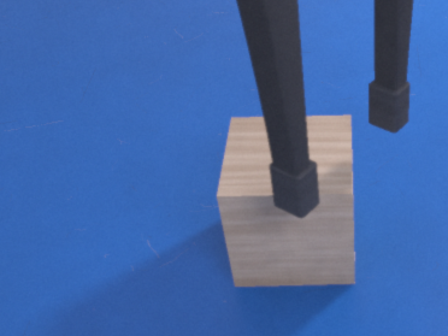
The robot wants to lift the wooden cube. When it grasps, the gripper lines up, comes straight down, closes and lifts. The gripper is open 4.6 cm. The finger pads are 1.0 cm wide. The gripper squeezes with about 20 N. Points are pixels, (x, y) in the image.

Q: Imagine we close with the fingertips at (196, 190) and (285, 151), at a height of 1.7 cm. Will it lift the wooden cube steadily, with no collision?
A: No.
